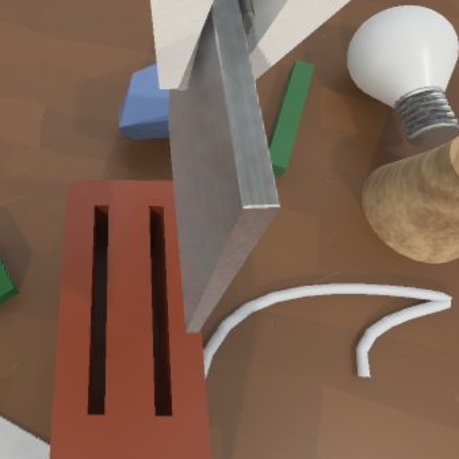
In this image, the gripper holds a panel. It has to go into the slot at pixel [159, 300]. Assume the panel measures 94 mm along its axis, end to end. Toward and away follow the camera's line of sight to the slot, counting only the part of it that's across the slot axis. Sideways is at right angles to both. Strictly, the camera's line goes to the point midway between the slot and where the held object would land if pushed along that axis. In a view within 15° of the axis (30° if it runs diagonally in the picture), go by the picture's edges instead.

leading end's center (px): (181, 215)
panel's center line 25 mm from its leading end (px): (185, 181)
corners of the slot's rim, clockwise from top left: (149, 205), (163, 206), (172, 416), (154, 416)
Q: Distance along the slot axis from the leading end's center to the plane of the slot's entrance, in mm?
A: Can't tell exactly from nearly end-on: about 17 to 34 mm. A look from the side would settle it.
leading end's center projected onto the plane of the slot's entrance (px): (169, 244)
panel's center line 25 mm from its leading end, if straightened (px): (195, 181)
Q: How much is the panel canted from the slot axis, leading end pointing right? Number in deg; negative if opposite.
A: +4.8
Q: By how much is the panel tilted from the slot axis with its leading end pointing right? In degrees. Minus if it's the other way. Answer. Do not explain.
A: +4.8
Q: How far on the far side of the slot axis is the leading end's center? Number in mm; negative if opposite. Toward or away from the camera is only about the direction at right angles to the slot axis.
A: +19.7
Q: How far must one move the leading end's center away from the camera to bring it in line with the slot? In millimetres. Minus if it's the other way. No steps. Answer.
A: -19.7
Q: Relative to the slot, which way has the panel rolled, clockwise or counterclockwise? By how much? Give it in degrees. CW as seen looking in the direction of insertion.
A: 1.5° counterclockwise
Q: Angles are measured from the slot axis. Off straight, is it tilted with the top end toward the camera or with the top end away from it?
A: Top toward
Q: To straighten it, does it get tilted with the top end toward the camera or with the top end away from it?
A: Top away
